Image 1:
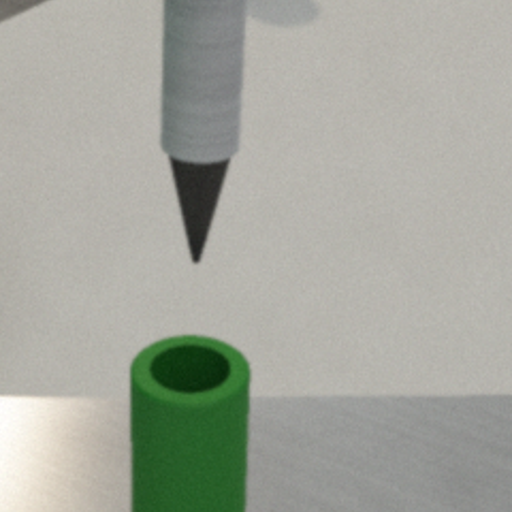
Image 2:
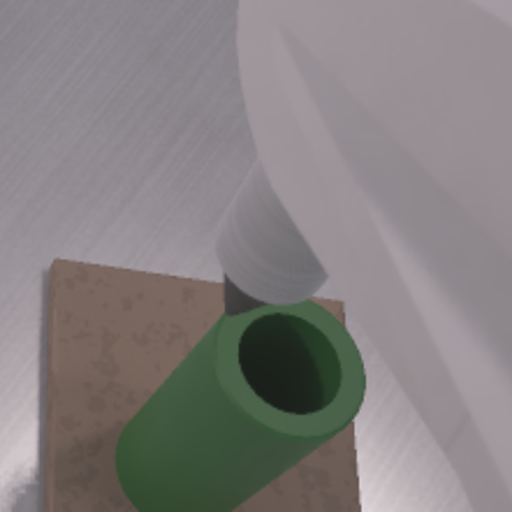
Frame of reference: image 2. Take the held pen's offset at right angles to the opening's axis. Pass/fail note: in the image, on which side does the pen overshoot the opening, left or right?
Left
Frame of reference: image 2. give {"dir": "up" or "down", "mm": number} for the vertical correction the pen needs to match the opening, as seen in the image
{"dir": "down", "mm": 2.4}
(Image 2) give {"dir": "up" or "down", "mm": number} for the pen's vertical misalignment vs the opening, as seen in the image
{"dir": "up", "mm": 2.4}
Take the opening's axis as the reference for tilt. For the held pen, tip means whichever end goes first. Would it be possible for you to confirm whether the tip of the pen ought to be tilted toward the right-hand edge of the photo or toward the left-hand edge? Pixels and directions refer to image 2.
It ought to be tilted toward the left-hand edge.
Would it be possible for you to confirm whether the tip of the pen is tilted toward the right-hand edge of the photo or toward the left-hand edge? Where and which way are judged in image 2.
It is tilted toward the right-hand edge.
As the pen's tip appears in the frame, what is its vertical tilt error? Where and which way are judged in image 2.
Tip tilted down
